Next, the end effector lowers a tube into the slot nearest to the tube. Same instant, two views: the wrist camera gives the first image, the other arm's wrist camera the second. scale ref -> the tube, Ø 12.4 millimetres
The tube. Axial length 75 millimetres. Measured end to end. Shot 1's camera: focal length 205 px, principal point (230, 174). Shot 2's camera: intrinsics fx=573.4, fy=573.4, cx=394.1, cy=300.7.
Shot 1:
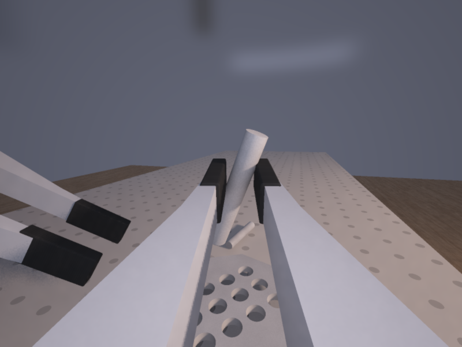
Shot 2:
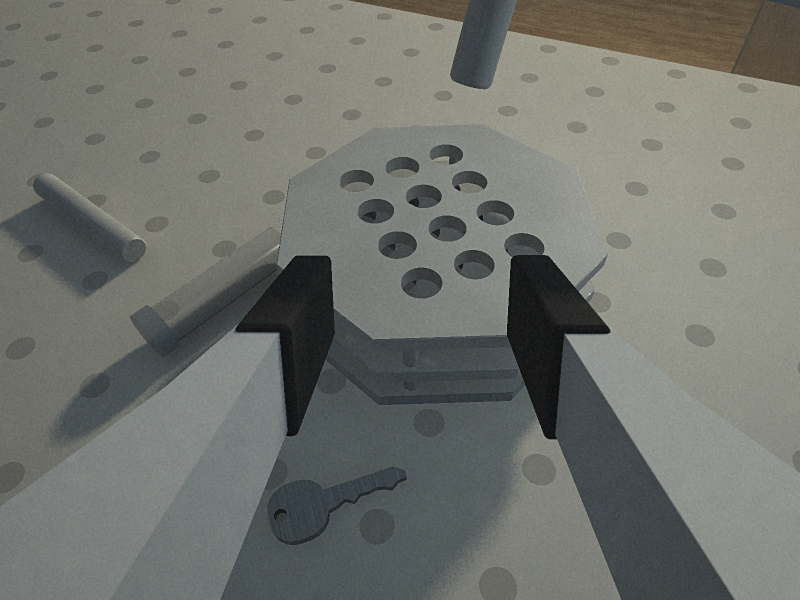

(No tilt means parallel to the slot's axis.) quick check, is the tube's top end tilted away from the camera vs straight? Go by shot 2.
yes

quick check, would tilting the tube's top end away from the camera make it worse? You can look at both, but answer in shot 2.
yes

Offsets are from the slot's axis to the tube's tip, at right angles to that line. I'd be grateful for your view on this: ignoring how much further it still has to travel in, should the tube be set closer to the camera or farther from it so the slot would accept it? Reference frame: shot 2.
closer

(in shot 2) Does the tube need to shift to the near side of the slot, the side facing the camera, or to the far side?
near

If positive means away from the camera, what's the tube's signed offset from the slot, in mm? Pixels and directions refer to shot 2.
+0.9 mm

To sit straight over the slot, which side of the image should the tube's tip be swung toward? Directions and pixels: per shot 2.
Right

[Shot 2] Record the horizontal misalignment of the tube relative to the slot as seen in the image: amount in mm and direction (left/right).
3.8 mm right

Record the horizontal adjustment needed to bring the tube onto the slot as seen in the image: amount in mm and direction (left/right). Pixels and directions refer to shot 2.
3.8 mm left

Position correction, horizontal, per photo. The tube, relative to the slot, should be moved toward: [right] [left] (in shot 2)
Left
